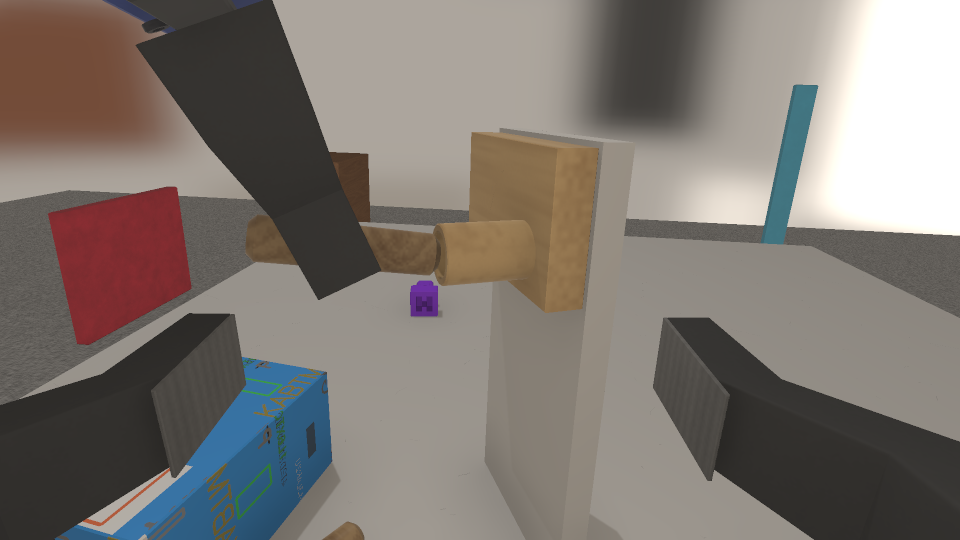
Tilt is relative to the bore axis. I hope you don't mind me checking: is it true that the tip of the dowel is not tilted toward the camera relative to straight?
Yes
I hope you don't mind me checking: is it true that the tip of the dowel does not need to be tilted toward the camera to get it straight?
No
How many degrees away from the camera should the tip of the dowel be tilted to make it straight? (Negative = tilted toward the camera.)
-2.5°
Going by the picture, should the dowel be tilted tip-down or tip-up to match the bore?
tip-up
